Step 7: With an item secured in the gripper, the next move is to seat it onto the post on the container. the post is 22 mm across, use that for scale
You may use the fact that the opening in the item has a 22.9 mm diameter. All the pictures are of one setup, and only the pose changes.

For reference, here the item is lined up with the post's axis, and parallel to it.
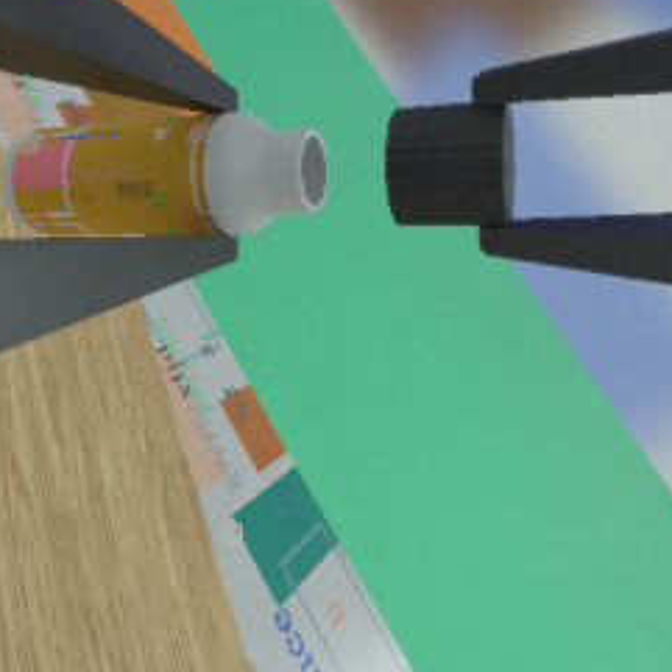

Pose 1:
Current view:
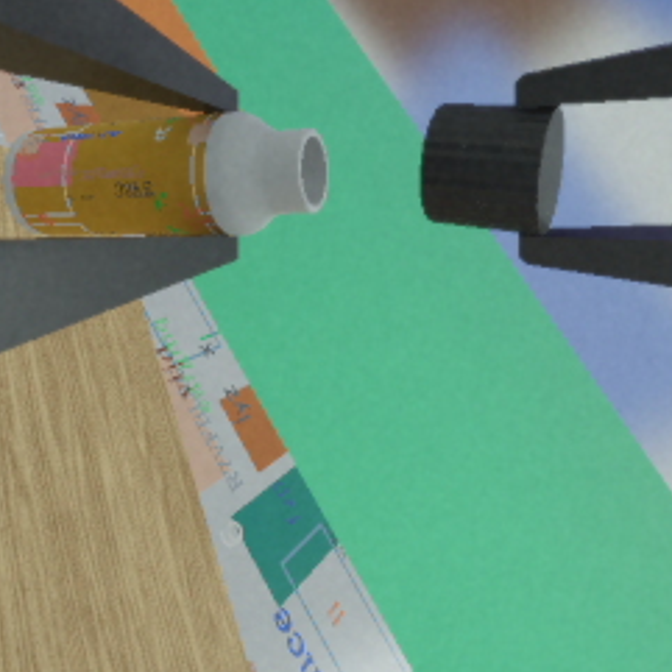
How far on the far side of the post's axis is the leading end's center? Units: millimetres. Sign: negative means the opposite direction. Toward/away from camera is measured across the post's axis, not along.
2.6

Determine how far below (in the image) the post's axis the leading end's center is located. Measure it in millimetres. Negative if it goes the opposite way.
-0.6

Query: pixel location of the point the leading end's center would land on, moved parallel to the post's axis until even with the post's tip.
[317, 168]

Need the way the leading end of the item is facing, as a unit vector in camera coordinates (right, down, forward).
[-0.84, -0.13, 0.53]
